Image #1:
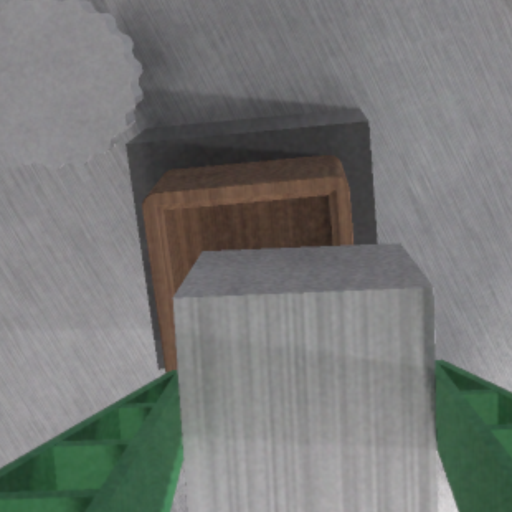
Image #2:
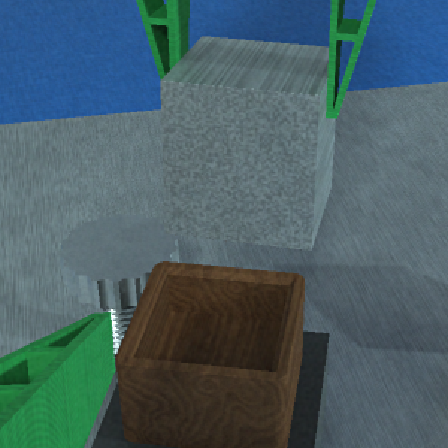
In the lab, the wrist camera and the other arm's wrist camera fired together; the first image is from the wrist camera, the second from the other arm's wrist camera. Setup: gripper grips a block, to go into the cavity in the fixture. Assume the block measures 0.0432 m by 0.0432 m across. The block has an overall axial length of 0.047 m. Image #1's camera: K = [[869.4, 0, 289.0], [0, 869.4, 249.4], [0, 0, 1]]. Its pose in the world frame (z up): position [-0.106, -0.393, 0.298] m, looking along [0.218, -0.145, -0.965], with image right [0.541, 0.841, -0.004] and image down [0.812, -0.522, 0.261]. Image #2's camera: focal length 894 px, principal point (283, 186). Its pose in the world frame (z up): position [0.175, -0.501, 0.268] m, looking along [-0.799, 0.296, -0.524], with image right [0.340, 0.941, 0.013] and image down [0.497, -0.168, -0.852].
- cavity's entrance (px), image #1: (254, 283)
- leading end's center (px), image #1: (305, 343)
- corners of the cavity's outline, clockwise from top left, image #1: (163, 211), (329, 196), (342, 352), (184, 366)
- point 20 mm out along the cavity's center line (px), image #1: (251, 307)
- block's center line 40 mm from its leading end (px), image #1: (307, 403)
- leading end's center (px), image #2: (252, 208)
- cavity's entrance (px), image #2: (215, 315)
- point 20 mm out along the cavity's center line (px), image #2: (214, 267)
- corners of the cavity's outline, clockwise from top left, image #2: (167, 270), (289, 281), (271, 367), (133, 353)
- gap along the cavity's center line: 45 mm
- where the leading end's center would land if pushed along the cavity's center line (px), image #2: (253, 320)
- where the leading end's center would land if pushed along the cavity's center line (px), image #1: (303, 282)

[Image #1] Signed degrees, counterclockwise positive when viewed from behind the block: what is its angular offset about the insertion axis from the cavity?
-3

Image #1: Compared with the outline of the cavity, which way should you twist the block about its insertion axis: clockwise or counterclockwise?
Twist it counterclockwise.

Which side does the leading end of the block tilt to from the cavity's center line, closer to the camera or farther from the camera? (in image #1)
farther

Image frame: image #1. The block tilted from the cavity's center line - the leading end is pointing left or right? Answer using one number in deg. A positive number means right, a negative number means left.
0

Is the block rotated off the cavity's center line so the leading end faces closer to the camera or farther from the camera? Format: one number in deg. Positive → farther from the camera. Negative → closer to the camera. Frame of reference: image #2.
-6
